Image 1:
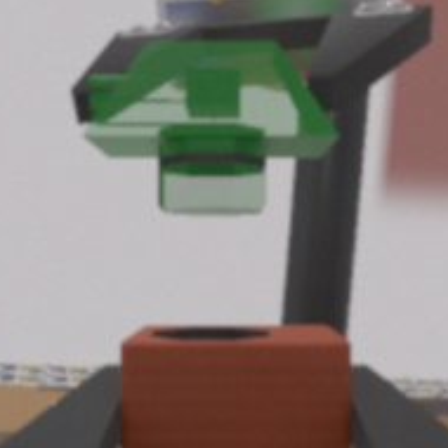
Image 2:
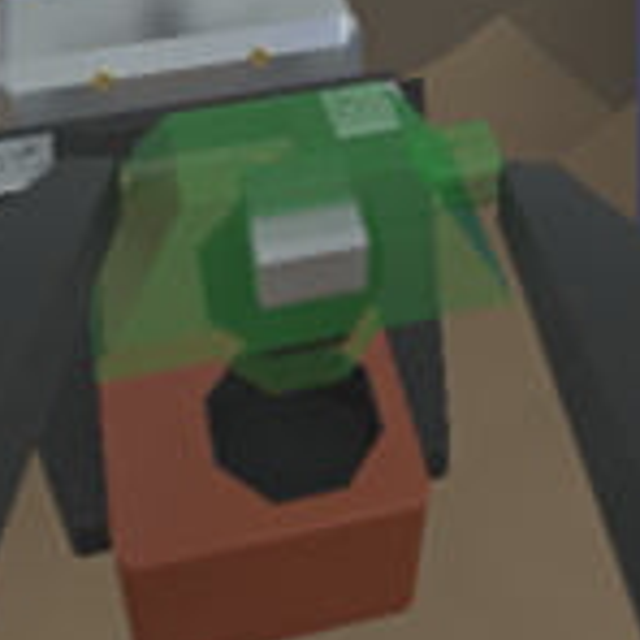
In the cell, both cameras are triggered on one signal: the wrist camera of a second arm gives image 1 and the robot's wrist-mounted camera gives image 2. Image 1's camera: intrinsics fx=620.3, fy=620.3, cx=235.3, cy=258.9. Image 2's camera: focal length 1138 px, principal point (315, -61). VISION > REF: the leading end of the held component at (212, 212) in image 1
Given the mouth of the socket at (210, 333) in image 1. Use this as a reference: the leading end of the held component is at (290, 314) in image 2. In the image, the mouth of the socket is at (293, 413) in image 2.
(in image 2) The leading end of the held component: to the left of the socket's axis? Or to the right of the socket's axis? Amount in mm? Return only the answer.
0 mm
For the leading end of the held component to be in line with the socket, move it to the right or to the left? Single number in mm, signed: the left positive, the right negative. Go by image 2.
0
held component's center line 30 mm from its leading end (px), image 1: (212, 70)
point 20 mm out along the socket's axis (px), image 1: (210, 237)
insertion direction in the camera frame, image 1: [0.00, 1.00, 0.00]
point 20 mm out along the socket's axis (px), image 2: (292, 334)
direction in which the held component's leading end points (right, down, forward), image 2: [-0.01, 0.79, 0.62]
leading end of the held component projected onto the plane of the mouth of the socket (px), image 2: (290, 417)
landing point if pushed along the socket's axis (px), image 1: (212, 332)
